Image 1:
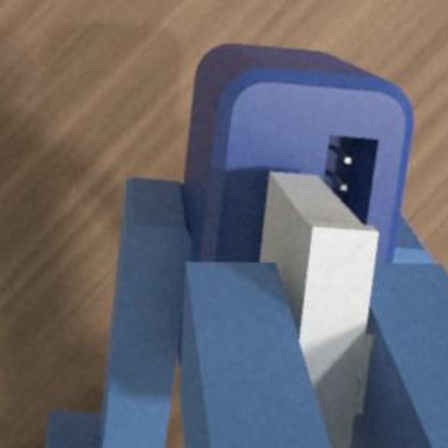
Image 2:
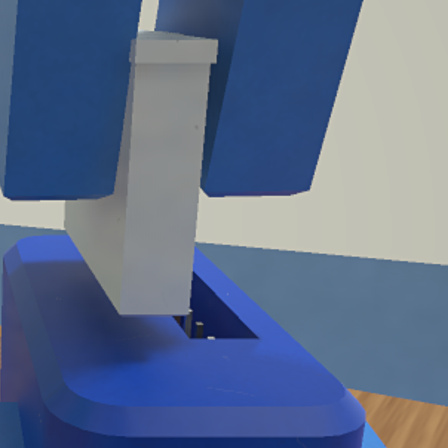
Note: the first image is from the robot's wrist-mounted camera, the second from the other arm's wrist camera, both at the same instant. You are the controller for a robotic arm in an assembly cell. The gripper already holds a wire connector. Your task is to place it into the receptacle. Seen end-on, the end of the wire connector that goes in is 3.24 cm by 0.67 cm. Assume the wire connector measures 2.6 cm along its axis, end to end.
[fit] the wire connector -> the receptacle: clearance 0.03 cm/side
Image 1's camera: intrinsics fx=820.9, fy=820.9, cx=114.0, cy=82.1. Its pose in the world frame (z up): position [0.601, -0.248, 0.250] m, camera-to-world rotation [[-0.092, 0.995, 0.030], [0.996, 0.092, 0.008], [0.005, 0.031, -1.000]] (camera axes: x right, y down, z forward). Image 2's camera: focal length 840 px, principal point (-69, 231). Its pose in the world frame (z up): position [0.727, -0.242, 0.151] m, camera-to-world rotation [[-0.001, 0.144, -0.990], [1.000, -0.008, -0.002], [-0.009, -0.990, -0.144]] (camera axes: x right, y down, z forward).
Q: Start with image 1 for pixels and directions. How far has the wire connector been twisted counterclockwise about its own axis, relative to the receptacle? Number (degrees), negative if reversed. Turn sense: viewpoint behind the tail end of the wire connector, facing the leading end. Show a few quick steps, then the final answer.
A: Across its leading end, its midline runs from (257, 280) to (303, 283)
Matched to the receptacle, that would run from (257, 279) to (303, 284)
So it's rolled about 1° counterclockwise
Answer: 1

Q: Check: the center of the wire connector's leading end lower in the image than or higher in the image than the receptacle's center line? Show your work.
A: Leading end at (280, 281), receptacle at (339, 245)
Gap along the axis ≈ 4.2 mm
Pushed straight in, it lands at (274, 270)
Its miss has a component of 25.6 px down in the image
Scale that way ≈ 6.43 px/mm
Offset = 25.6 / 6.43 = 4.0 mm
Answer: Lower

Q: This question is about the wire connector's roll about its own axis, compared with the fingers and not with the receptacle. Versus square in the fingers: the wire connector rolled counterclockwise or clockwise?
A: Clockwise
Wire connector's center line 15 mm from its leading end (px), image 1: (304, 328)
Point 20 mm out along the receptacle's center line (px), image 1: (383, 301)
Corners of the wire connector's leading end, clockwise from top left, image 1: (269, 171), (316, 174), (291, 388), (245, 384)
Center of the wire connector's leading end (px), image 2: (116, 266)
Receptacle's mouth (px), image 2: (179, 286)
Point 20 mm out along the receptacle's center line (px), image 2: (192, 123)
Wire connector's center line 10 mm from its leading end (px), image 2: (121, 181)
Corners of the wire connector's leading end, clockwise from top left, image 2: (63, 229), (113, 229), (188, 317), (119, 317)
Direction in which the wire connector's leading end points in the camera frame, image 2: [0.00, 0.96, 0.27]
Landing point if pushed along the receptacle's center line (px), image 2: (114, 300)
